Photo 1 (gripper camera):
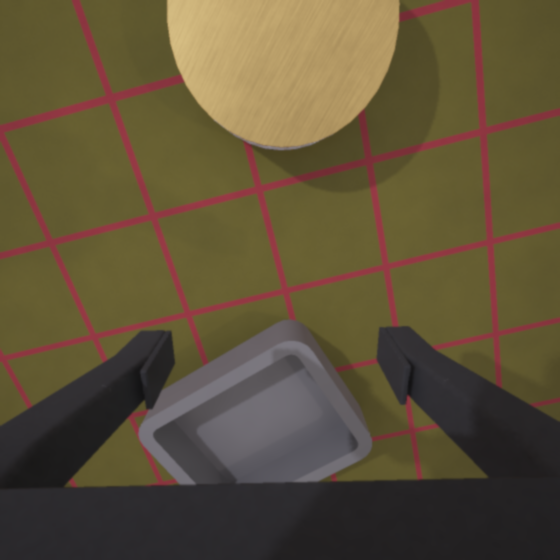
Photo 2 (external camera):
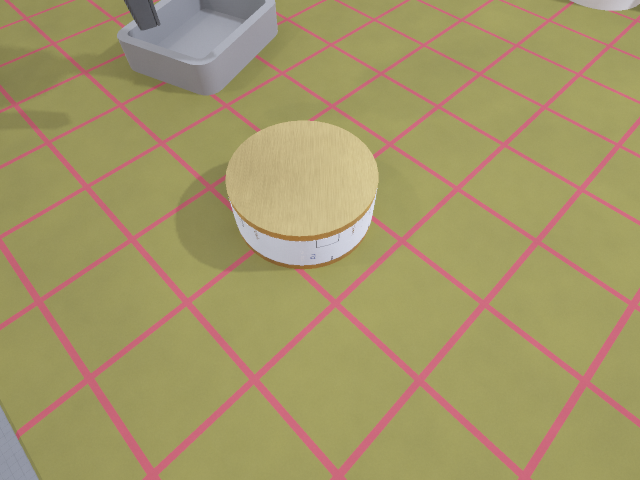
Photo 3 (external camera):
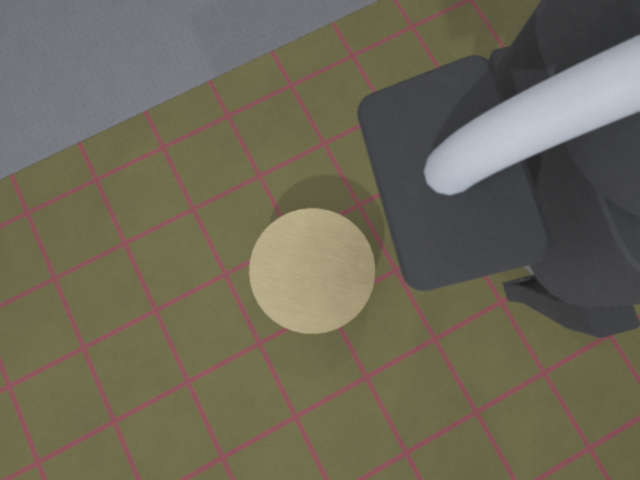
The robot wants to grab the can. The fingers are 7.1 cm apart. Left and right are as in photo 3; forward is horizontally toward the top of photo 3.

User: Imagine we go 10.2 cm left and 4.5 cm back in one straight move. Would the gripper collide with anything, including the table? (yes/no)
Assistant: no
